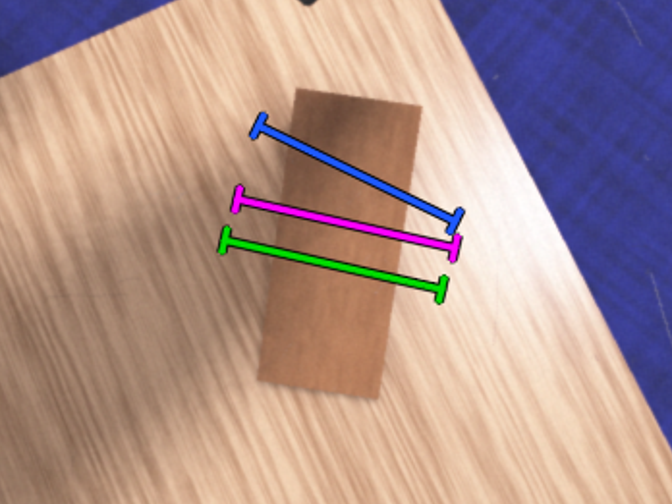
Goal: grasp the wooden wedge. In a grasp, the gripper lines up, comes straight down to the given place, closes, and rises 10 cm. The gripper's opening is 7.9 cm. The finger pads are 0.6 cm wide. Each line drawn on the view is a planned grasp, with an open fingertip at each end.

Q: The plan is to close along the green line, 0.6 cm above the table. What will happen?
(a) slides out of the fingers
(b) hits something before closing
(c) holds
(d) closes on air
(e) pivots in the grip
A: c
